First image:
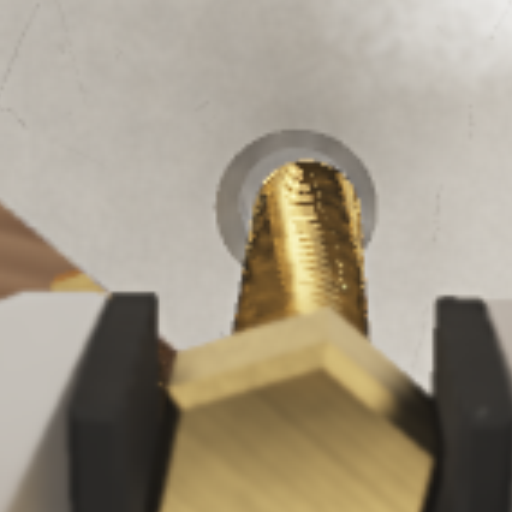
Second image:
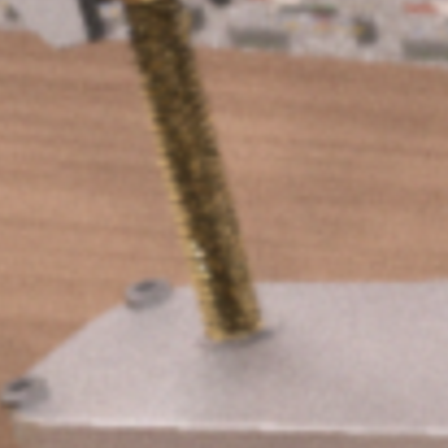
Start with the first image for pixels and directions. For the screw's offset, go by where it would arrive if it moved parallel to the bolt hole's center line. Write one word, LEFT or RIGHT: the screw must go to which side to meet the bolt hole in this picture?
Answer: LEFT
